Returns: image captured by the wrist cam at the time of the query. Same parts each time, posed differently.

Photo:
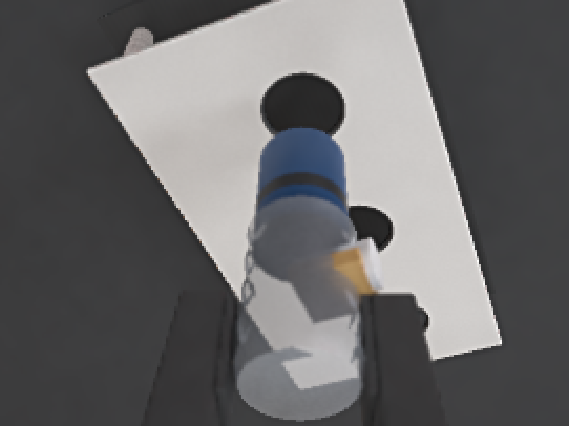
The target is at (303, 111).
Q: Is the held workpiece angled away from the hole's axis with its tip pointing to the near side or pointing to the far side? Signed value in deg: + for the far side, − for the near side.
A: 0

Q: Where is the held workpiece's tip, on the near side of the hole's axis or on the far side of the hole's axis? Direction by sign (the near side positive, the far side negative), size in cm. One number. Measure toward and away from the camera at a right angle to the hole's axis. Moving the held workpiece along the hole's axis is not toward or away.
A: 0.0

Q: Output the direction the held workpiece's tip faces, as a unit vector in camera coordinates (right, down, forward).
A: [-0.02, -0.67, 0.74]

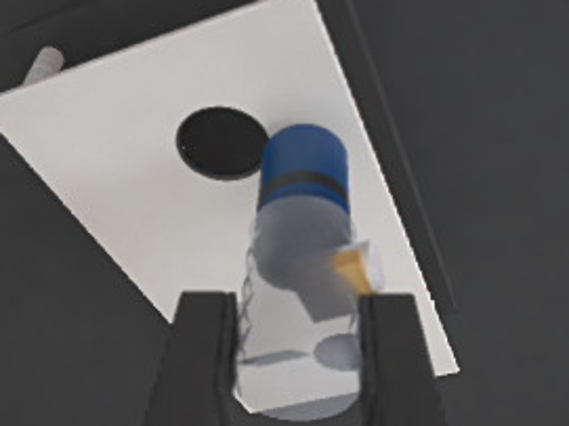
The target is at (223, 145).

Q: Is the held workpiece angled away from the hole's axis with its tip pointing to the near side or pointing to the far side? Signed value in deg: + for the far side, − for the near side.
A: 2

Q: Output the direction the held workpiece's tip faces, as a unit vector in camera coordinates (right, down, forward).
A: [0.00, -0.69, 0.72]

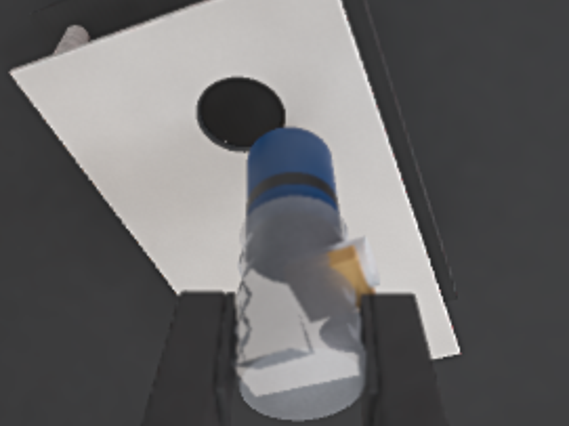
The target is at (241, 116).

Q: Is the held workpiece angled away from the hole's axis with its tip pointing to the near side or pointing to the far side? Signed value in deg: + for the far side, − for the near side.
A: 1

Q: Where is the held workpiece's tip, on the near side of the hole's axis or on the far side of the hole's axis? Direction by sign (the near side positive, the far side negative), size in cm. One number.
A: -0.1

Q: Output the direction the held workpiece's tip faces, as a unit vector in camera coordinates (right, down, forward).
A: [-0.07, -0.67, 0.74]

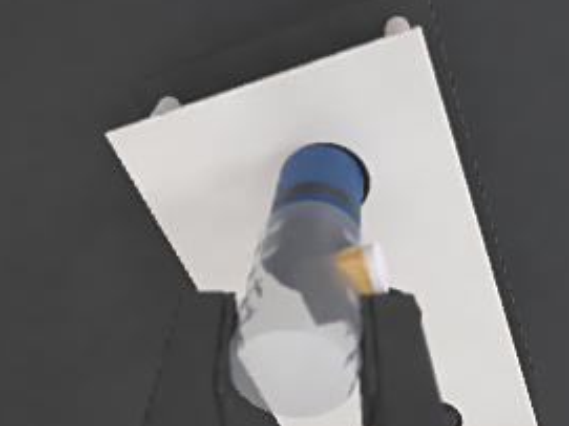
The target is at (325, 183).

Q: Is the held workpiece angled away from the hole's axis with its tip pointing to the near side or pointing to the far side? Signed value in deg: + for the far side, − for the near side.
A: -1

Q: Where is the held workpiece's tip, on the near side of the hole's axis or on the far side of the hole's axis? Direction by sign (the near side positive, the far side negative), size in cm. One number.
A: 0.2

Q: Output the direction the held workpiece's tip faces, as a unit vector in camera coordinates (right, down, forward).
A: [0.07, -0.58, 0.81]

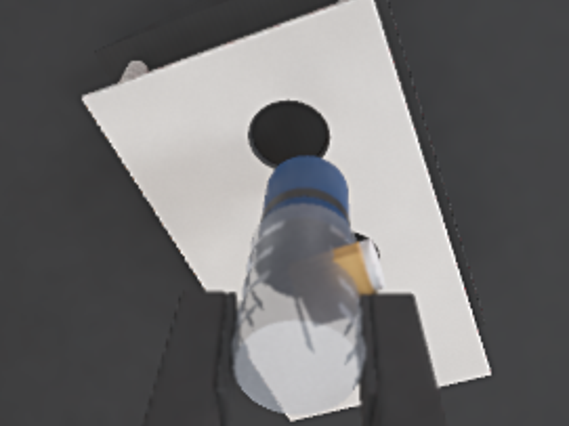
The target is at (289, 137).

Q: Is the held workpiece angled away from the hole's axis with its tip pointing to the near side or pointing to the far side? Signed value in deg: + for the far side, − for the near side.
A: 7

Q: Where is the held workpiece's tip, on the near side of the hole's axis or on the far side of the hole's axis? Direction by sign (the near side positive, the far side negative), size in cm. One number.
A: -0.1

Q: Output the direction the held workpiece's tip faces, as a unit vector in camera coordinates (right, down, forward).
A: [0.01, -0.52, 0.86]

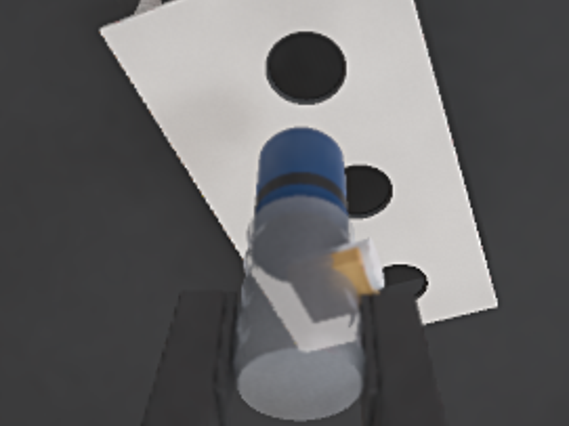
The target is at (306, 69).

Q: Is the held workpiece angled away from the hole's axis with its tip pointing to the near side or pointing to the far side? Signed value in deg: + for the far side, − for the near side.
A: 0

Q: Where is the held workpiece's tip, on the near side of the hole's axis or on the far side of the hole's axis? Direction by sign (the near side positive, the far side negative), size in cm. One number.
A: -0.3

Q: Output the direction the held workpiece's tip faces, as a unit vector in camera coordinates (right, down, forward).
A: [-0.02, -0.68, 0.74]

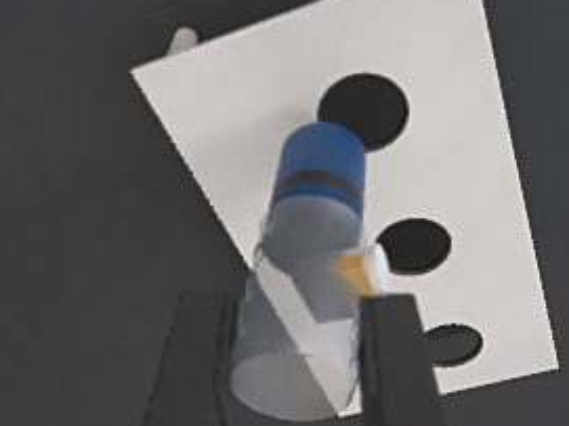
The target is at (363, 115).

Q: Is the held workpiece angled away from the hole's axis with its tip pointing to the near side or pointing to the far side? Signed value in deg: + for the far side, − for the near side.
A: -4

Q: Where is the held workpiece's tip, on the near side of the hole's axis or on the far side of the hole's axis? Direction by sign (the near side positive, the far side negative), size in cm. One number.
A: -0.3

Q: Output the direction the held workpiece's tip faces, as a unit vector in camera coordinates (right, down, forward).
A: [0.09, -0.70, 0.71]

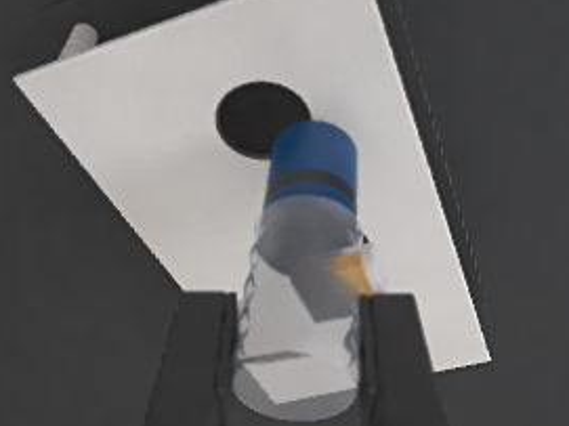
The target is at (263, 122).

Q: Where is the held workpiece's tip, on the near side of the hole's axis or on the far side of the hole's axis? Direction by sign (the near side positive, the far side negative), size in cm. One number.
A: -0.5

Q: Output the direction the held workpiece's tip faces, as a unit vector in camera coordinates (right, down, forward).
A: [0.05, -0.71, 0.70]
